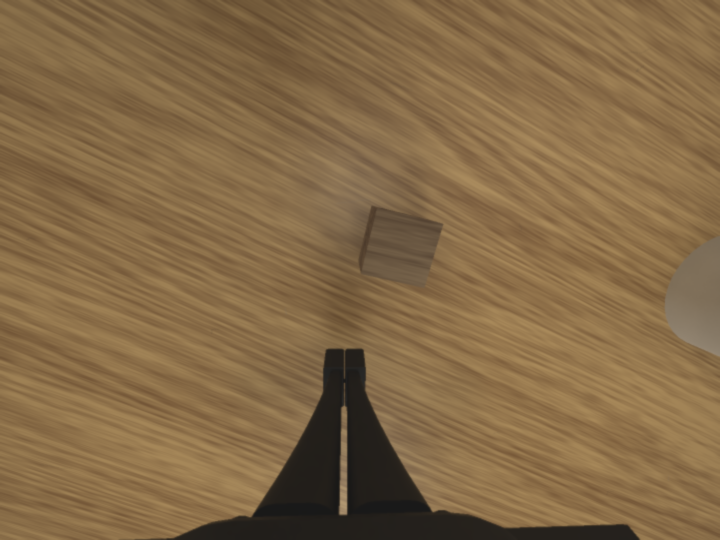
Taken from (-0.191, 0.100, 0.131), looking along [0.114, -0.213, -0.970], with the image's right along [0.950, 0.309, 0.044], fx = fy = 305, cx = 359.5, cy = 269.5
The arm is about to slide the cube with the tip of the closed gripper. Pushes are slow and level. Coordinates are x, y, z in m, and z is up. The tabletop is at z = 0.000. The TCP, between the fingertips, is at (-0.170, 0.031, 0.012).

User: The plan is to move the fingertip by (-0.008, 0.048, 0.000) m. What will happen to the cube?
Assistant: It slides, and turns clockwise by about 30° (seen from above).

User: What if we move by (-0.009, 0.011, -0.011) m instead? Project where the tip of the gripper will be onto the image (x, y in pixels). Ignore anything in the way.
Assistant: (333, 328)

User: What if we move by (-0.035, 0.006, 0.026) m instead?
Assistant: (249, 365)

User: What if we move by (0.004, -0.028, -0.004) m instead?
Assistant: (335, 415)
